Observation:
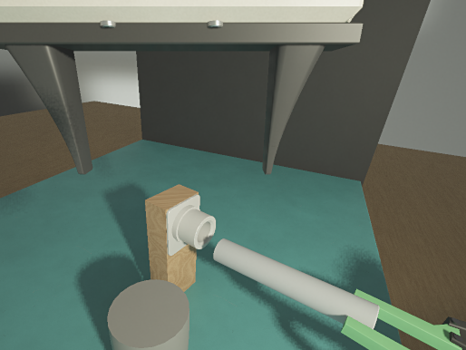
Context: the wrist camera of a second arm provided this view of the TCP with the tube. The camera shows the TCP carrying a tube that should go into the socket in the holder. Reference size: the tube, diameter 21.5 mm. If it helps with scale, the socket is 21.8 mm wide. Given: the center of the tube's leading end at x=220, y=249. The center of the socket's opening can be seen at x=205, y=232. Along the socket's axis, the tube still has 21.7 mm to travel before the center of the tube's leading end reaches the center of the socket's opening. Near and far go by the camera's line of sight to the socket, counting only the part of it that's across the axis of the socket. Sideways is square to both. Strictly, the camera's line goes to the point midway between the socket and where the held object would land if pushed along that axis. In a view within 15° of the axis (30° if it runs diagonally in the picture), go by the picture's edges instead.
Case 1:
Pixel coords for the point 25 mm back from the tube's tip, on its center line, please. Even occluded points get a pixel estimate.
x=244, y=260
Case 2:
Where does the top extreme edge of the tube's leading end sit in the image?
x=225, y=238
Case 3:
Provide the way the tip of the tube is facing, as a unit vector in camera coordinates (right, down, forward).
[-0.81, -0.28, 0.51]
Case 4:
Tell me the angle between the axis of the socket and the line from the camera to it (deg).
62
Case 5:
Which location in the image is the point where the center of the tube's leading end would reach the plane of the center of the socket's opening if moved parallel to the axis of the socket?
x=201, y=240
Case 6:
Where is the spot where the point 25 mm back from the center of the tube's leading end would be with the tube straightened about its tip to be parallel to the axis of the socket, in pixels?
x=244, y=262
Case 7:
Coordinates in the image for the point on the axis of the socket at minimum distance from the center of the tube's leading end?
x=224, y=242
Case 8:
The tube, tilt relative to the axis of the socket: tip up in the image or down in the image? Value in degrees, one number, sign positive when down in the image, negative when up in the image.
2
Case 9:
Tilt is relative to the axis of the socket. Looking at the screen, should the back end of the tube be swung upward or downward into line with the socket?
downward
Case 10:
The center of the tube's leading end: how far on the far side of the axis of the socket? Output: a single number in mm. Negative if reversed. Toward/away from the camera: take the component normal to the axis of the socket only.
-1
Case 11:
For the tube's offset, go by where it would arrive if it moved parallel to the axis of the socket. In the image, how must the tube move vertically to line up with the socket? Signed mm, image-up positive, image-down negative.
+8 mm
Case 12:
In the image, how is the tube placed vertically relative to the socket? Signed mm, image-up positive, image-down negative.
-8 mm
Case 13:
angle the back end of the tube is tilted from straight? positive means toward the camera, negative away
+2°
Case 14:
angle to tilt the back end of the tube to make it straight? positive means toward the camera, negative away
-2°
